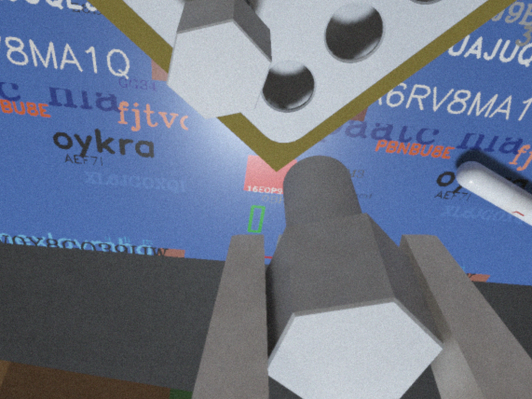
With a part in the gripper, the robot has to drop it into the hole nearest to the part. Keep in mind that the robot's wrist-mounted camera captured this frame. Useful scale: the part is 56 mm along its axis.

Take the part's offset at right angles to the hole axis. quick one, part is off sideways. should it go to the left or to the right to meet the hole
to the left
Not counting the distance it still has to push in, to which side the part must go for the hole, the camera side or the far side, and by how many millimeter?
To the far side, 7.0 mm.
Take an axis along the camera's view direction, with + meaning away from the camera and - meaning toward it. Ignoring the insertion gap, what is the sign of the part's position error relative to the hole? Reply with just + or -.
-
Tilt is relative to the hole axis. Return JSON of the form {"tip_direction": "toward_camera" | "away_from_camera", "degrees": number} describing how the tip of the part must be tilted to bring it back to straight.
{"tip_direction": "toward_camera", "degrees": 7}
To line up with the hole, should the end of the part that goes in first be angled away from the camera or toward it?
toward
